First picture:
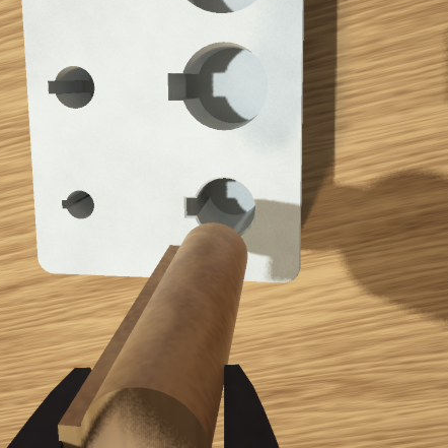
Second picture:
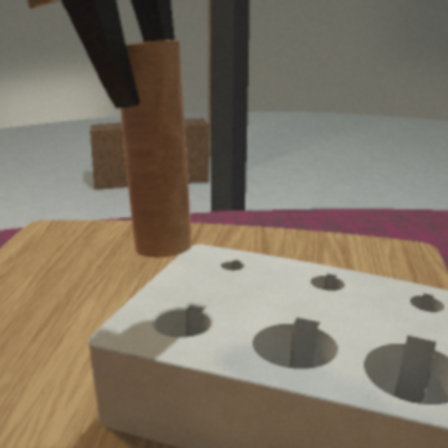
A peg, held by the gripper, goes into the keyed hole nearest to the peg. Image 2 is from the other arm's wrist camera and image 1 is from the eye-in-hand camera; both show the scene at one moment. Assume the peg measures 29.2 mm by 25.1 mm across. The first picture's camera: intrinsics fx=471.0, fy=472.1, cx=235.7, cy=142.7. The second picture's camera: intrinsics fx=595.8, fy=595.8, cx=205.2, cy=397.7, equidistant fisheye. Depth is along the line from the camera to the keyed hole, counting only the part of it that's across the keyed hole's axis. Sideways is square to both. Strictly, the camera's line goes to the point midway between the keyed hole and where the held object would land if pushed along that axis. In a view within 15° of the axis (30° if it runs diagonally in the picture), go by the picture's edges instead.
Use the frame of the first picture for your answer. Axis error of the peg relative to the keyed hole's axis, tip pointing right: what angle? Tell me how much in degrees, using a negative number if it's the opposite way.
-1.4
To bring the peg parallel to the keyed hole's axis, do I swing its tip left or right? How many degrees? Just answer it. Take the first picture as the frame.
1.4° right
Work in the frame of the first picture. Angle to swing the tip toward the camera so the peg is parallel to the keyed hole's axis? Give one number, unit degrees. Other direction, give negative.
-2.5
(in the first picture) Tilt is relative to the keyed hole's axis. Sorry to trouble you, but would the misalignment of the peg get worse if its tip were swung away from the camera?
No
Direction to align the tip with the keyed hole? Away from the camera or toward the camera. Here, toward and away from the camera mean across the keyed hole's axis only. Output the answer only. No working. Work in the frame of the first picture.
Toward
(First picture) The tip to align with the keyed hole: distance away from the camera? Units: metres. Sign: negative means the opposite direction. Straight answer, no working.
-0.0069
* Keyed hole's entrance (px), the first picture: (224, 208)
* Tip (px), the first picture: (214, 255)
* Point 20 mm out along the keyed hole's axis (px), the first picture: (218, 221)
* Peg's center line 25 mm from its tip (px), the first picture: (202, 287)
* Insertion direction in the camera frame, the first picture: [0.11, -0.13, 0.99]
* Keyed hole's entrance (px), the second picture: (182, 321)
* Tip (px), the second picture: (163, 246)
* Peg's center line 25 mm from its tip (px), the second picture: (158, 191)
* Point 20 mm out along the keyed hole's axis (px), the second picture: (181, 282)
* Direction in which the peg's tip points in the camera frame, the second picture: [0.05, 0.81, 0.59]
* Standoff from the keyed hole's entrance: 0.0365 m
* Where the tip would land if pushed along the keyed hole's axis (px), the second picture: (166, 319)
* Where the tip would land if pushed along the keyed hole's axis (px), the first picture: (226, 225)
